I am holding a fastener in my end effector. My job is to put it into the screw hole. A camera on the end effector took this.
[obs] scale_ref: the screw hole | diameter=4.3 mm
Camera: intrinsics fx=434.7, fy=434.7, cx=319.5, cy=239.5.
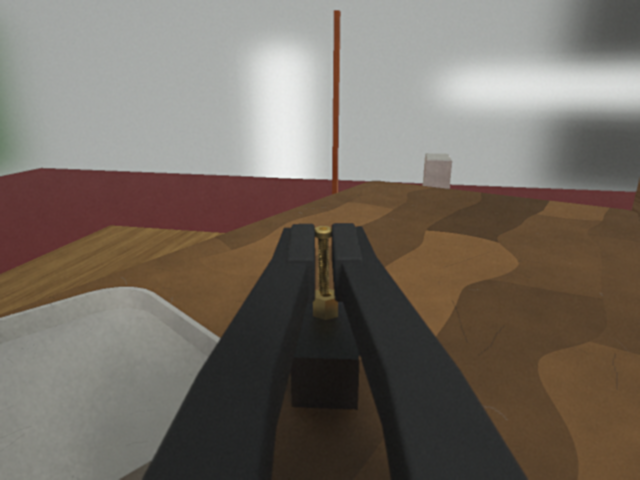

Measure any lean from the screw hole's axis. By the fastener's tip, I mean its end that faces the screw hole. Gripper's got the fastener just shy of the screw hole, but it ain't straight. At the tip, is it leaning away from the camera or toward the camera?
Away
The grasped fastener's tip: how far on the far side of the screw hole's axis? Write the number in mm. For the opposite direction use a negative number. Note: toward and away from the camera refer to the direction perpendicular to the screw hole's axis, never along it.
-13.3
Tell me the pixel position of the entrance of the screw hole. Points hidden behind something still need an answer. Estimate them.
[325, 294]
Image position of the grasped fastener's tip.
[323, 292]
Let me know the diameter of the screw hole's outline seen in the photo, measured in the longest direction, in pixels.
10 px
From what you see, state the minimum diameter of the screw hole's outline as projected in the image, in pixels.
5 px
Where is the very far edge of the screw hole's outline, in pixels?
[325, 291]
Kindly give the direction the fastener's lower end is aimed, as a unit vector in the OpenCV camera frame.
[0.01, 0.92, 0.40]
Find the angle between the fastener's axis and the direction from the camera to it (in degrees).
60°
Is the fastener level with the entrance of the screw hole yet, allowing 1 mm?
no
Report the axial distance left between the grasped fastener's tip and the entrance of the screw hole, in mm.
7.2 mm
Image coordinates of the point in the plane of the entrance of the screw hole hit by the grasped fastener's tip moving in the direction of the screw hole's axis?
[323, 309]
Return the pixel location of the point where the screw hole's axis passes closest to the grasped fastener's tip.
[325, 278]
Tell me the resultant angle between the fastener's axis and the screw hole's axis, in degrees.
5°
